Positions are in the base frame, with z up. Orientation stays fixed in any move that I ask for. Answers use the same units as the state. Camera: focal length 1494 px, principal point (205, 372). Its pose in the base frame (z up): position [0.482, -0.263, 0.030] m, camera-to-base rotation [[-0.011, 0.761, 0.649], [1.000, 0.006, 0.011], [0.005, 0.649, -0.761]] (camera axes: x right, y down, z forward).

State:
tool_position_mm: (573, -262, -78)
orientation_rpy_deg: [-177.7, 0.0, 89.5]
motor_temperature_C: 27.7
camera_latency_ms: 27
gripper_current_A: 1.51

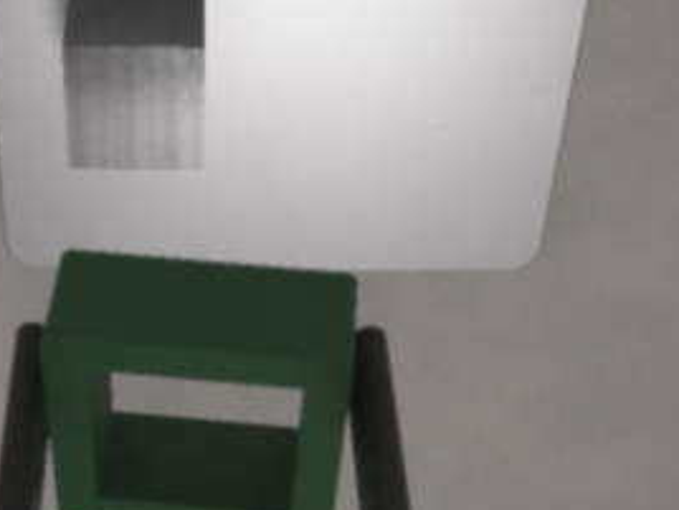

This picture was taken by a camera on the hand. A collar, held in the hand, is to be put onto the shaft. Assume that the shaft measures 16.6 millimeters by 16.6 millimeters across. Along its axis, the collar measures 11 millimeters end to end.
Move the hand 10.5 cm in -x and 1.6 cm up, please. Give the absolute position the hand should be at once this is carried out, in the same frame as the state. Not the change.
(468, -262, -62)
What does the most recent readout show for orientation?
[-177.7, 0.0, 89.5]
